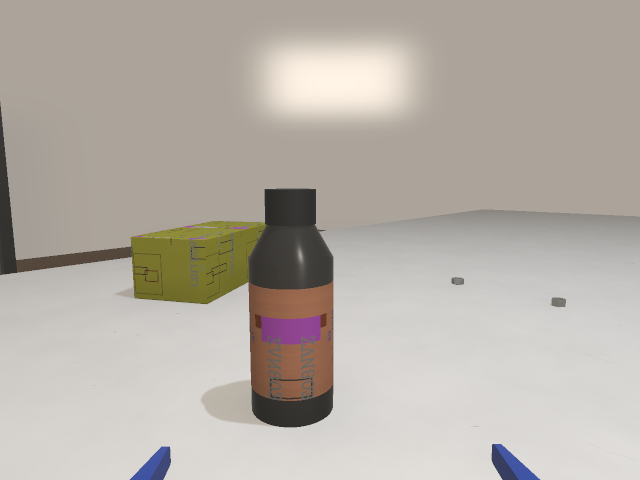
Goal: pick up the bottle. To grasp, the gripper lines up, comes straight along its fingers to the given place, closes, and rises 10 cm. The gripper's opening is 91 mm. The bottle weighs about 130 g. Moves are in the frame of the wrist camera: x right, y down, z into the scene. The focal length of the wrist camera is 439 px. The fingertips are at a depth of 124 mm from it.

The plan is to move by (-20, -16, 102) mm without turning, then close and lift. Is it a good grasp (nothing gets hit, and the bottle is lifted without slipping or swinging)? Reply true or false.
false

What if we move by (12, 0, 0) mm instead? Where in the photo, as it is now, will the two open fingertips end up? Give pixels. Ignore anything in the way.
(212, 454) and (533, 451)

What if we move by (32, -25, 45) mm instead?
(292, 332) and (529, 331)

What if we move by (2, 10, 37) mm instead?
(211, 432) and (458, 430)

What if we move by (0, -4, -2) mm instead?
(168, 442) and (494, 439)

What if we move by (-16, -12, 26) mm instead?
(149, 383) and (415, 381)
